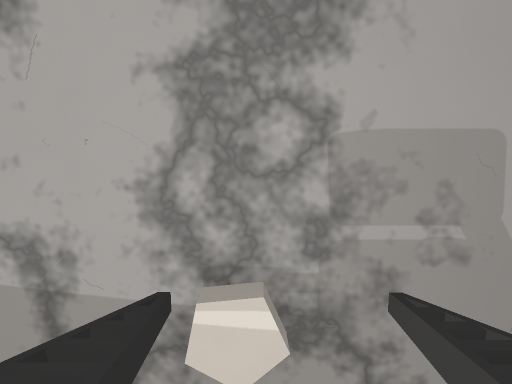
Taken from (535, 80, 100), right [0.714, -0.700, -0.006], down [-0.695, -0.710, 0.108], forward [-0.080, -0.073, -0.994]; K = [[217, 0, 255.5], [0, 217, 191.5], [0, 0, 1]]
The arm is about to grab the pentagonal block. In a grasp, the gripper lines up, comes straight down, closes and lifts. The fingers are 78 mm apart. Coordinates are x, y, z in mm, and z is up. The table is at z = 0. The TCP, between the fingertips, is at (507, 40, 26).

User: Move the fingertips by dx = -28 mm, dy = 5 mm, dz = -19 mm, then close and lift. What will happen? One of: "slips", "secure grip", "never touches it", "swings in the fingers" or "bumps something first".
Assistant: secure grip

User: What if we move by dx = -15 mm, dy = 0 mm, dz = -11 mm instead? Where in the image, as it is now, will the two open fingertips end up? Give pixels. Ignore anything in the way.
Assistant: (156, 308) and (343, 309)

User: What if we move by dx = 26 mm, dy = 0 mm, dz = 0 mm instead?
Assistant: (221, 253) and (444, 253)
